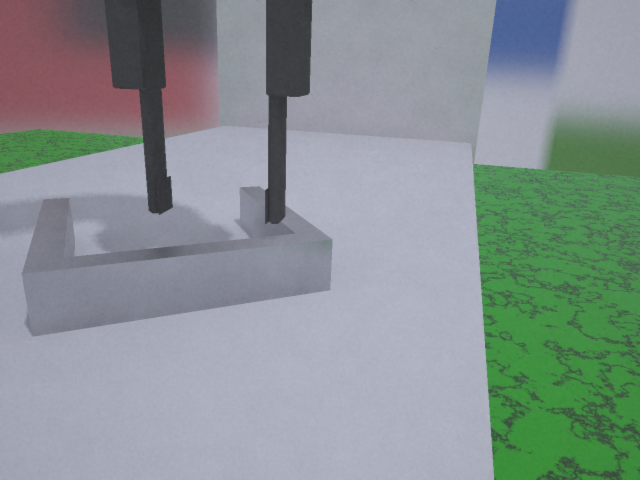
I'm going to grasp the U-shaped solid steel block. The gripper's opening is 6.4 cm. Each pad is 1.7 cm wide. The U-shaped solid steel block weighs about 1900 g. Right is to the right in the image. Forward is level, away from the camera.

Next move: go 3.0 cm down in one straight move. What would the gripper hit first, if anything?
The U-shaped solid steel block
